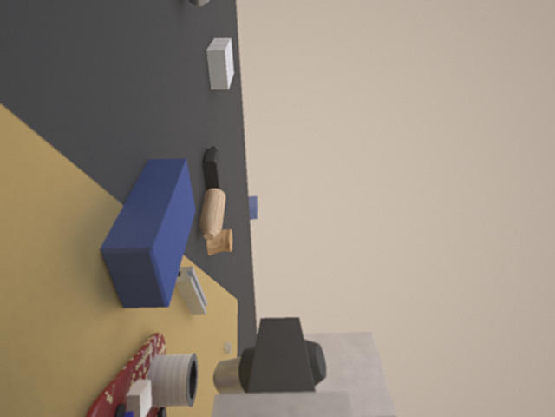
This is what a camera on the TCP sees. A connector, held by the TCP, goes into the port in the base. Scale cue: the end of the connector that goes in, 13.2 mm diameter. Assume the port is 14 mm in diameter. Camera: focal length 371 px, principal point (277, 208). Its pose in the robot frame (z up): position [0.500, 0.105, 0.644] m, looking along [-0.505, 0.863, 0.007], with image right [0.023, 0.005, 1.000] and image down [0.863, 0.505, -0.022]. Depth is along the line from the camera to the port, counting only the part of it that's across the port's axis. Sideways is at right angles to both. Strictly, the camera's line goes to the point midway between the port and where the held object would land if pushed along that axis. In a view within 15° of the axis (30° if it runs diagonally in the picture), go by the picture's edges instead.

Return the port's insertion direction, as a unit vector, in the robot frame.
[0.00, 0.00, -1.00]
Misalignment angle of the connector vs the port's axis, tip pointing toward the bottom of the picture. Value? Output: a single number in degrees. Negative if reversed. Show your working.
Tip at (218, 379)
30 mm back along its center line: (288, 366)
If it were straight, that would be at (294, 377)
The difference has a component of 10.6 px toward the top of the picture
At about 2.82 px/mm, that's 10.6 / 2.82 = 3.8 mm
Its back end leans asin(3.8 / 30) = 7° that way, so its tip points toward the bottom of the picture
Final answer: +7
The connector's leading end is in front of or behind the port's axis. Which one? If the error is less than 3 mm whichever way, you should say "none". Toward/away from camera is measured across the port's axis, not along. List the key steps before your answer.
Tip at (218, 379), port at (192, 379)
Gap along the axis ≈ 10.0 mm
Pushed straight in, it lands at (193, 379)
Its miss has a component of 0.8 px away from the viewer
Scale that way ≈ 0.53 px/mm
Offset = 0.8 / 0.53 = 1.5 mm
Final answer: none
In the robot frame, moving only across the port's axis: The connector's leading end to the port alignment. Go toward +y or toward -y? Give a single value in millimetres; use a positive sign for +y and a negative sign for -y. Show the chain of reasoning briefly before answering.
Move toward the bottom of the picture ≈ -0.1 mm, along [0.99, 0.10, 0.00]
Move away from the viewer ≈ -1.6 mm, along [-0.10, 0.99, 0.00]
y: -0.1 × 0.1 + -1.6 × 0.99 = -1.6 mm
Final answer: -1.6
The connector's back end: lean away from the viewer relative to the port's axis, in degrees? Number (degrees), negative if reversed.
-21
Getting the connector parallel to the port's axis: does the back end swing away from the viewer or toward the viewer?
away
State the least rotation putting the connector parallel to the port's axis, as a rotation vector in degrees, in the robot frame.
[-21, 5, 0]
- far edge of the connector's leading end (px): (224, 378)
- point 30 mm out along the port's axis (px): (268, 377)
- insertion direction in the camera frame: [-1.00, 0.02, -0.01]
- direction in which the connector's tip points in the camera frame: [-0.92, 0.28, 0.26]
